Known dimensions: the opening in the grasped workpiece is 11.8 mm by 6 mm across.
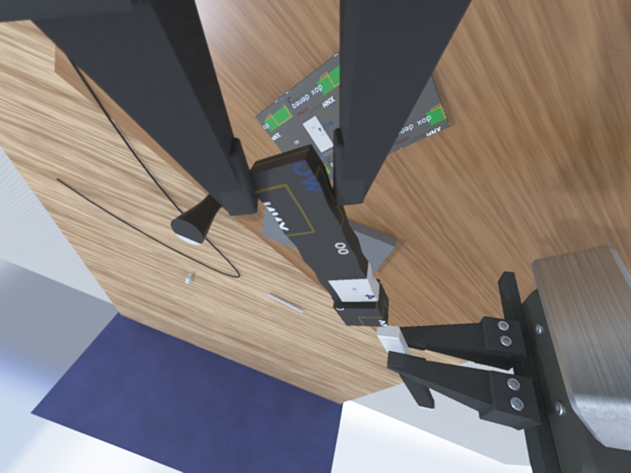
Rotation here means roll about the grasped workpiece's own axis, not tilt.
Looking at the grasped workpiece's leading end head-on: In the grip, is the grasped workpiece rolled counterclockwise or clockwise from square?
counterclockwise

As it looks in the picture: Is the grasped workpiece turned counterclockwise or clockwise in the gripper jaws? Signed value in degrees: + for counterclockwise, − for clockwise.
-18

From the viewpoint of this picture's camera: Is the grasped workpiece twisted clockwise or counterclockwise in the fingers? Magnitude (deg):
clockwise, 18°
